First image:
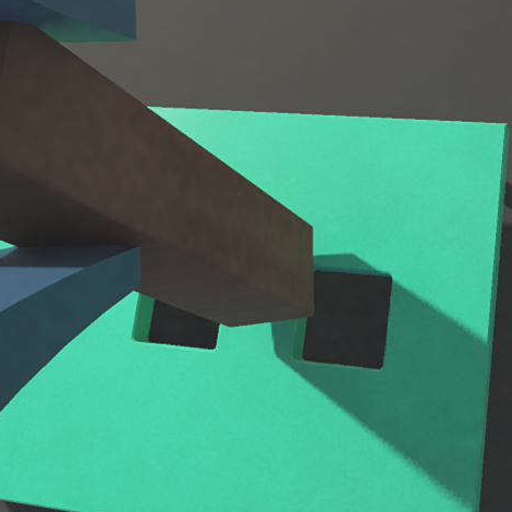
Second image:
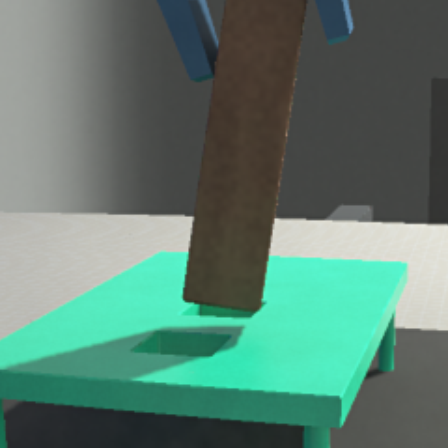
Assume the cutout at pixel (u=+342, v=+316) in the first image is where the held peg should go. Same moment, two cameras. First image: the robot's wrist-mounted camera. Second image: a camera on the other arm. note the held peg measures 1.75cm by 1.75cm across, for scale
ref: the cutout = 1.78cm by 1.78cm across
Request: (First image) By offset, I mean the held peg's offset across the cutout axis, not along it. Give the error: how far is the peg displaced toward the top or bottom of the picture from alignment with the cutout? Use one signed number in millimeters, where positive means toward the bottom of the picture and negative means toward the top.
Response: -4 mm
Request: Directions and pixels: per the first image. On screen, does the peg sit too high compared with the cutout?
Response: Yes
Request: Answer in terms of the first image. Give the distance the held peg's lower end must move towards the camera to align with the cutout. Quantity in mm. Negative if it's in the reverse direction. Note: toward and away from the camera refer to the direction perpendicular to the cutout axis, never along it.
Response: 13
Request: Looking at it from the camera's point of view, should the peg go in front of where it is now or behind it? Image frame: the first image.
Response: front
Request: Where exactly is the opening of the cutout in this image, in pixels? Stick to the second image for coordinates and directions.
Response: [182, 343]
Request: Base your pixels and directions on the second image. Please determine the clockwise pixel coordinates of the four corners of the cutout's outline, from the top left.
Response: [129, 351], [157, 330], [232, 335], [209, 357]
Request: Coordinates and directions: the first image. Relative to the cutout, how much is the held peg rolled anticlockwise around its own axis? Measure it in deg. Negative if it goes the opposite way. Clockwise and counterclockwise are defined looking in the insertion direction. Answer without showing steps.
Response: 12
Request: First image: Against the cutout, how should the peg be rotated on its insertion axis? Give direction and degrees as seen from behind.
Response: Clockwise 12°
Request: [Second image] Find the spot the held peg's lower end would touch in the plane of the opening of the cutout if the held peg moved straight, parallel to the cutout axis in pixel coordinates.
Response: [223, 330]
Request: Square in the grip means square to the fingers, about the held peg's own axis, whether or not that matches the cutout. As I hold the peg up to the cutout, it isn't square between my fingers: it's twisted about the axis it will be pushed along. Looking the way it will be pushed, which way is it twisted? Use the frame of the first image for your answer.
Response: Counterclockwise
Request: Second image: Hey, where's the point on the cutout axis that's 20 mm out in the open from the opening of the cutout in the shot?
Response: [180, 253]
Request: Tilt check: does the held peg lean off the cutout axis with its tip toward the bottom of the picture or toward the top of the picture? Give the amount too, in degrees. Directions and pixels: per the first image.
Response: Down, 6 deg
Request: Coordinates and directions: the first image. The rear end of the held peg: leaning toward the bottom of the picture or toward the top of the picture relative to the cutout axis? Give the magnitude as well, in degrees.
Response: Up, 6 deg
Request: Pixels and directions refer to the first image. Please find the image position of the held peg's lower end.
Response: [272, 276]
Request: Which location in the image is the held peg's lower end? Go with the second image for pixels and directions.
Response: [222, 303]
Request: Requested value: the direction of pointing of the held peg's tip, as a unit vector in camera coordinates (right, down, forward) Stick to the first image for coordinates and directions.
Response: [0.31, 0.37, 0.87]
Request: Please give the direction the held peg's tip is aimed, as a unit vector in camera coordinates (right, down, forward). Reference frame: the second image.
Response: [-0.15, 0.98, 0.15]
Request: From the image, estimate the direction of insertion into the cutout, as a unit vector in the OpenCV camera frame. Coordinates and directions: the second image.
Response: [0.00, 0.97, 0.25]
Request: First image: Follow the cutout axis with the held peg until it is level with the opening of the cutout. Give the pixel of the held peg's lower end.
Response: [283, 280]
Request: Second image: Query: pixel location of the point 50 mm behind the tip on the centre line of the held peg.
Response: [255, 84]
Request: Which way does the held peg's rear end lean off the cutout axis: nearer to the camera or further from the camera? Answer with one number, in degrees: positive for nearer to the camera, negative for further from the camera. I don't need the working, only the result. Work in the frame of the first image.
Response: -9
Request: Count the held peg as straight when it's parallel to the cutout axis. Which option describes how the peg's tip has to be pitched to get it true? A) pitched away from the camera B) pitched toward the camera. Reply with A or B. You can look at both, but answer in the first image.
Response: A
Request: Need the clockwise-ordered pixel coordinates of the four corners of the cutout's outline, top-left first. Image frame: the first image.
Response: [303, 265], [392, 273], [382, 370], [291, 359]
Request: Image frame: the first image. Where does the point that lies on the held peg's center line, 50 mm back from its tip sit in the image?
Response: [105, 187]
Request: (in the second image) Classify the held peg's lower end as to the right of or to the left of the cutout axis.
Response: Right
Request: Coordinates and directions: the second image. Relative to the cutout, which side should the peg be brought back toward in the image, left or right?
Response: Left
